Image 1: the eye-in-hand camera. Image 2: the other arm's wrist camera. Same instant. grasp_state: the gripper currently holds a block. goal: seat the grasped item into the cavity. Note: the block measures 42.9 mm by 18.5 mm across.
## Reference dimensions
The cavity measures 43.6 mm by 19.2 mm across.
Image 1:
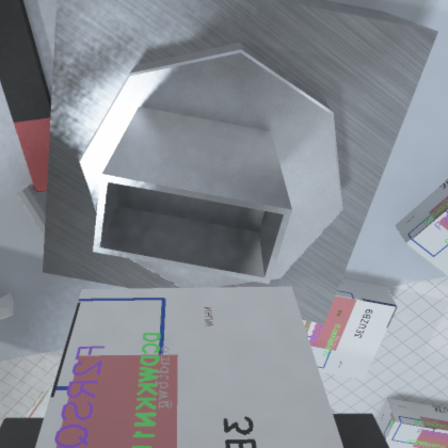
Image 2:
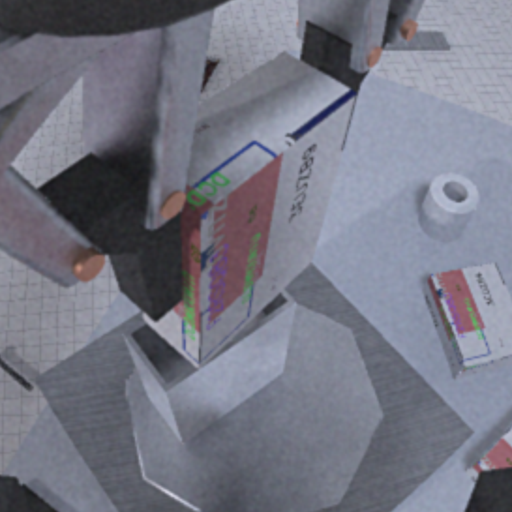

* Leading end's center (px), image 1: (187, 321)
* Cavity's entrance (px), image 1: (188, 231)
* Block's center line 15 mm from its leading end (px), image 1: (187, 377)
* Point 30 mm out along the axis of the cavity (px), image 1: (179, 309)
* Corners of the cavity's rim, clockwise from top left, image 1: (107, 181), (283, 214), (264, 277), (99, 247)
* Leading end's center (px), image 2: (231, 290)
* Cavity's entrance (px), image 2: (210, 318)
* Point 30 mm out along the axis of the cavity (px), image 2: (205, 264)
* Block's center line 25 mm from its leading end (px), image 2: (237, 230)
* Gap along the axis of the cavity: 24.5 mm
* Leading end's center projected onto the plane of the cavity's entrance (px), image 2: (232, 331)
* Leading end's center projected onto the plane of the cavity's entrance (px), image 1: (193, 257)
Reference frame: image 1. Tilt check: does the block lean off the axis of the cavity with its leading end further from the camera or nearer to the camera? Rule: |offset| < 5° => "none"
none
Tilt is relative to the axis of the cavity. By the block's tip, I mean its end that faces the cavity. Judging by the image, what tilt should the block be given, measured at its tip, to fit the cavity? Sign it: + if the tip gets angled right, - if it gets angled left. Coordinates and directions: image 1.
4°
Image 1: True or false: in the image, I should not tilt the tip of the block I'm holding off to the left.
True
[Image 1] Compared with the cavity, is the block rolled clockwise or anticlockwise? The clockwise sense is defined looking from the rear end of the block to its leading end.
Anticlockwise
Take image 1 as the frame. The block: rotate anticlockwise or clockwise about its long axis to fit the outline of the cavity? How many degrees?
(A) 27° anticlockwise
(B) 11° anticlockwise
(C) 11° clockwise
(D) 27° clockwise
C
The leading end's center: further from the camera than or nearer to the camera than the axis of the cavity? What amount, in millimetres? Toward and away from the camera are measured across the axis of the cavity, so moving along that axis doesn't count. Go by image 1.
7.6 mm further
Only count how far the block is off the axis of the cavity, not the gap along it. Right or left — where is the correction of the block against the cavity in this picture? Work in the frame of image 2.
Left
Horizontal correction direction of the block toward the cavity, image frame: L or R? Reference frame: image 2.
L
